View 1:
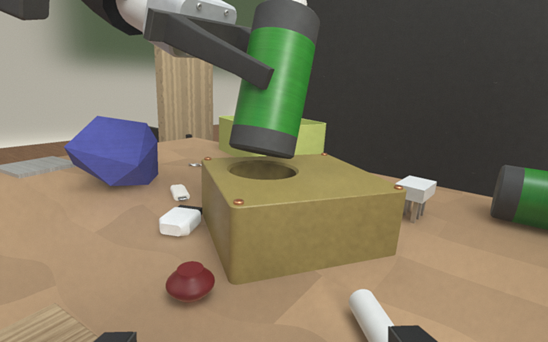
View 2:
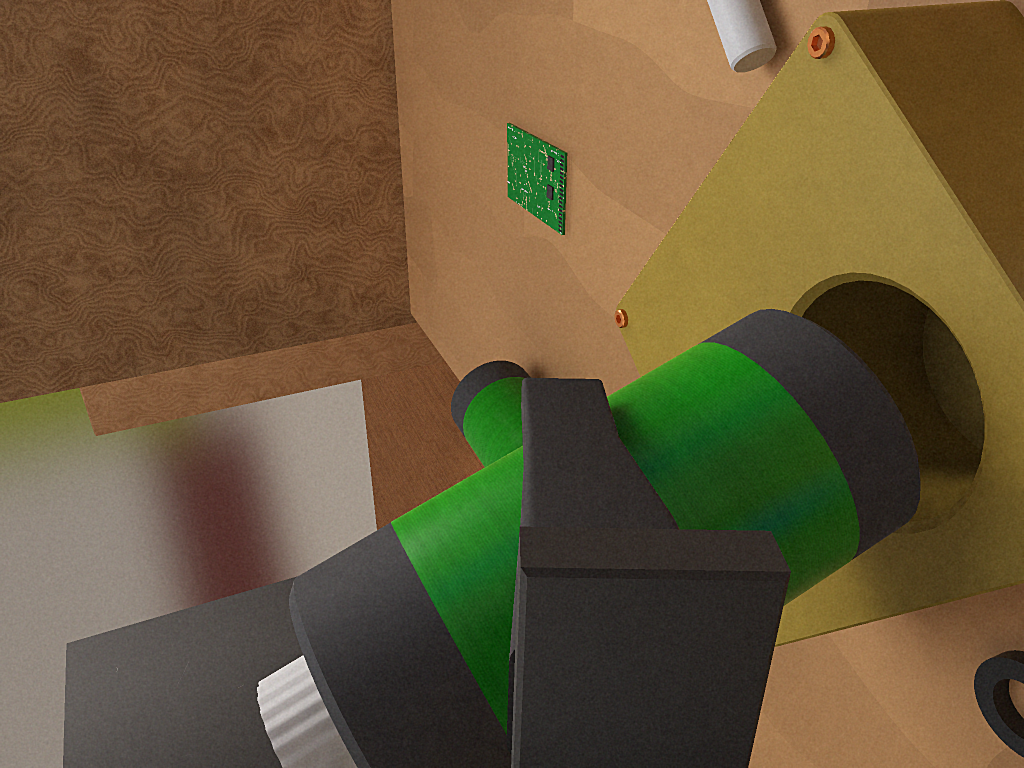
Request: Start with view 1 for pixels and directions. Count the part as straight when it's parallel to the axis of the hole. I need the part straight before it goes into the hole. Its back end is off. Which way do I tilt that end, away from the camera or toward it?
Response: Toward the camera.
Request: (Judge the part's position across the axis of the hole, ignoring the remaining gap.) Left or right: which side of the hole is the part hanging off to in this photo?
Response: left
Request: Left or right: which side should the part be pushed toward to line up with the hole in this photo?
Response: right
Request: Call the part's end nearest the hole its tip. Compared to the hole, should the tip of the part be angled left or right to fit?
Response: Right.
